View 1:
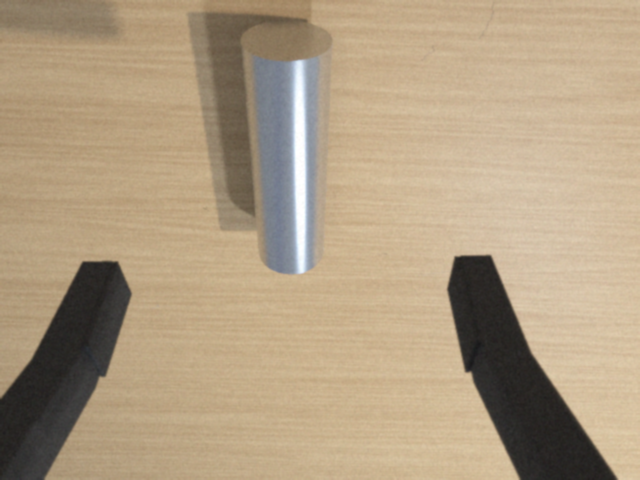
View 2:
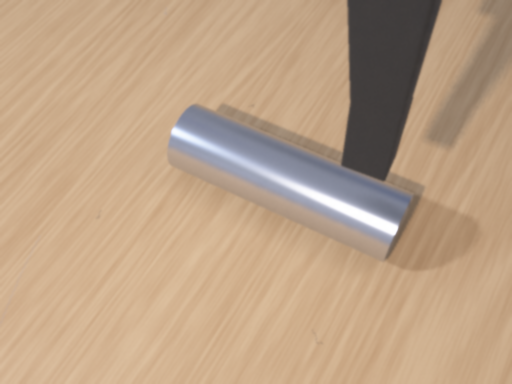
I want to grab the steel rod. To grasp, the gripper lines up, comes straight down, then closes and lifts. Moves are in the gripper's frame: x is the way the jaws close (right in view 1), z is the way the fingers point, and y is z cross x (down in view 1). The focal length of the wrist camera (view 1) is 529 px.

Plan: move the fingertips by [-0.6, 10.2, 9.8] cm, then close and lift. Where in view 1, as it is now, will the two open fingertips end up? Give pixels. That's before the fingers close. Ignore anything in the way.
[219, 261] and [374, 259]

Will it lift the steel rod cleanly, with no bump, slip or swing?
No.
